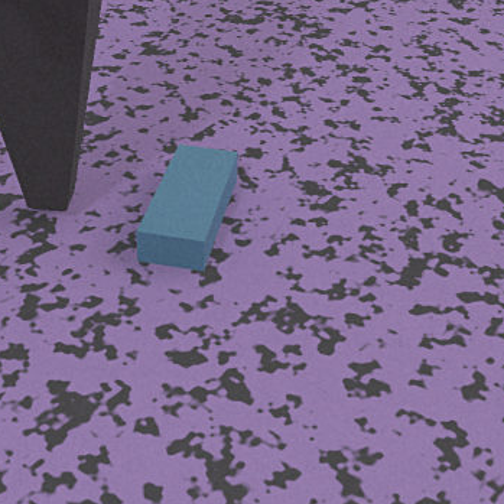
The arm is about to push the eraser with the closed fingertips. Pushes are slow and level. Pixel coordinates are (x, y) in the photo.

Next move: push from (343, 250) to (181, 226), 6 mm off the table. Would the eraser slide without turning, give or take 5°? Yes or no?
No
